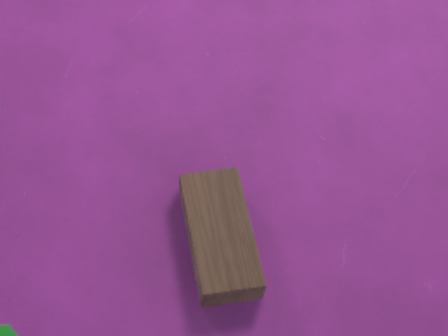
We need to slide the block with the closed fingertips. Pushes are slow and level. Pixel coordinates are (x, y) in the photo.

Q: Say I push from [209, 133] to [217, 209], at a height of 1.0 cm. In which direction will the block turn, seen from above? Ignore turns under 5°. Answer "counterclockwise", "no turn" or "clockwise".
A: no turn
